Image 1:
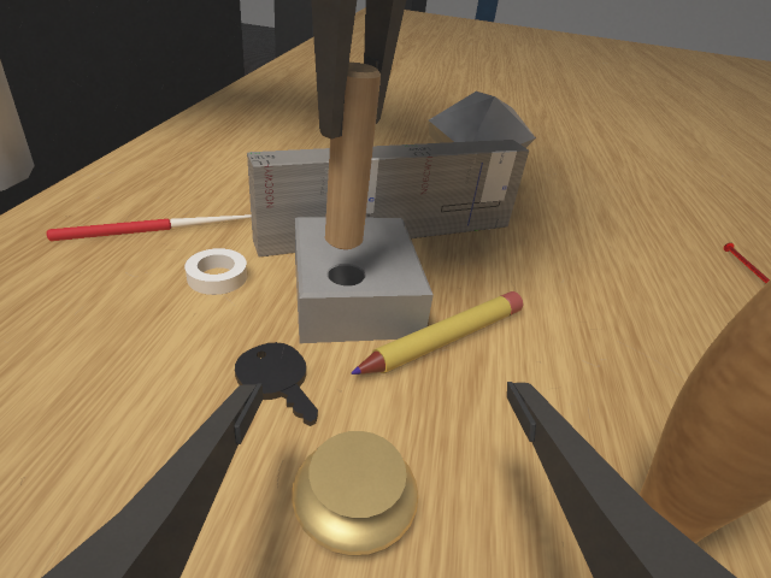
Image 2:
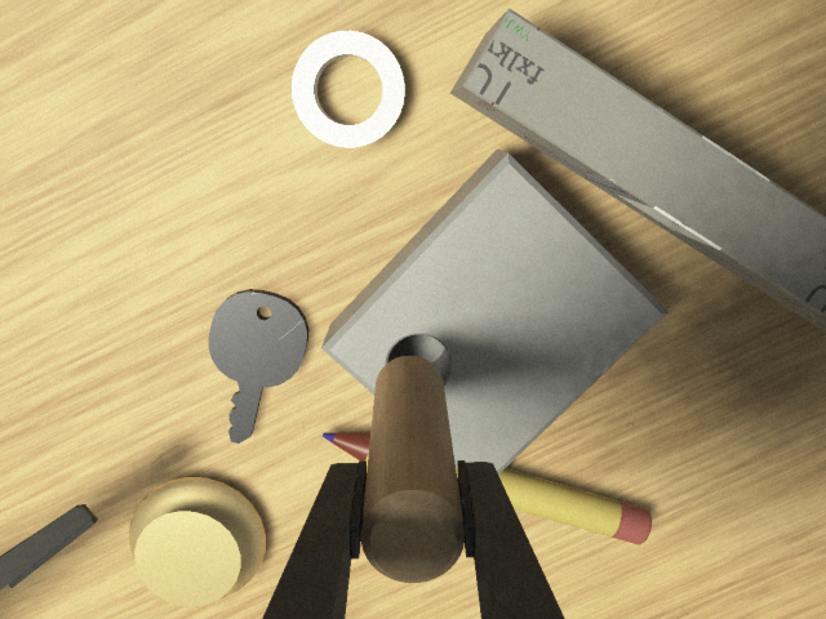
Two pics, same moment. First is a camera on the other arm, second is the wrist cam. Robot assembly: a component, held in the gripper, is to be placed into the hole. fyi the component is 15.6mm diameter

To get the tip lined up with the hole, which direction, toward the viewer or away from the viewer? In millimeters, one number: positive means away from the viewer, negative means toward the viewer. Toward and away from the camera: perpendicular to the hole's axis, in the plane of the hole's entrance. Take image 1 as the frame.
1.5
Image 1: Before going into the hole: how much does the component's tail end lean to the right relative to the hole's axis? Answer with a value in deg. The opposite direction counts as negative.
1
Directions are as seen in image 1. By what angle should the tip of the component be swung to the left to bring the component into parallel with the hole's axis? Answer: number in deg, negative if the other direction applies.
-1
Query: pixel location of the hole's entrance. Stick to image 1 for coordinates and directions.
(346, 274)
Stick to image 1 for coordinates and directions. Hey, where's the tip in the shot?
(343, 241)
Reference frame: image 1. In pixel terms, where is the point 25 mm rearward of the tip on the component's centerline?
(348, 185)
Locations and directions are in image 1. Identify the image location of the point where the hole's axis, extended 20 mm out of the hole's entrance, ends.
(348, 234)
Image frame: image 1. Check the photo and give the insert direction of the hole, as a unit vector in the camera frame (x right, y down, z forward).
[-0.10, 0.80, 0.59]
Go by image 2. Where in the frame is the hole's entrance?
(418, 365)
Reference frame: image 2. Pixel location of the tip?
(409, 386)
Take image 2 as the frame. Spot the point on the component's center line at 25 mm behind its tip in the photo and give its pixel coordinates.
(410, 429)
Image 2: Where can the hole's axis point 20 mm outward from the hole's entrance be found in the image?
(419, 392)
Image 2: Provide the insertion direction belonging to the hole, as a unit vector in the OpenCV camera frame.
[0.00, -0.23, 0.97]
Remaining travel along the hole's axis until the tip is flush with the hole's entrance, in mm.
17.6 mm
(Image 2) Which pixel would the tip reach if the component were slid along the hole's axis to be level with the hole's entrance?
(409, 363)
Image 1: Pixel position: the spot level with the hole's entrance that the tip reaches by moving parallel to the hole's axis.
(341, 276)
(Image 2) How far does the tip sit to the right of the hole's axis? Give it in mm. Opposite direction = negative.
-2.3
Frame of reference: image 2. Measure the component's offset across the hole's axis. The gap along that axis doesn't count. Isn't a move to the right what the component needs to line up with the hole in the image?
Yes
